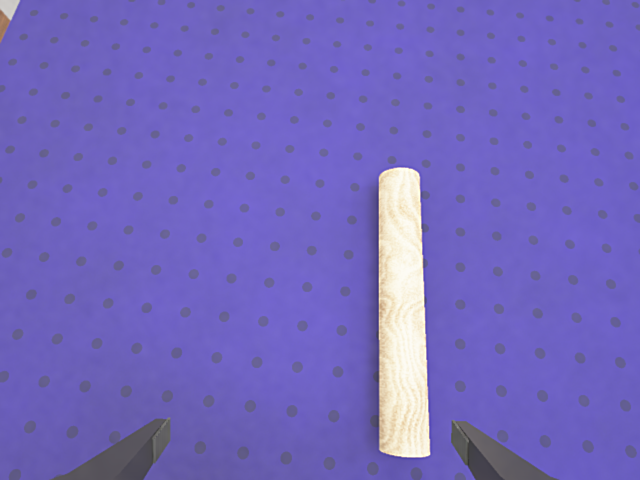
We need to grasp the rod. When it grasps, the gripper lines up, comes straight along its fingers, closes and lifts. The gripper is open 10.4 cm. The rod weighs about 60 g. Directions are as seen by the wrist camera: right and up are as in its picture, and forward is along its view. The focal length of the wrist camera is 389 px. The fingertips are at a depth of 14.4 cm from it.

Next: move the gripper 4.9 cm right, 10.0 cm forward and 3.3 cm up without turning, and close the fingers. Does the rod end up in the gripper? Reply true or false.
true
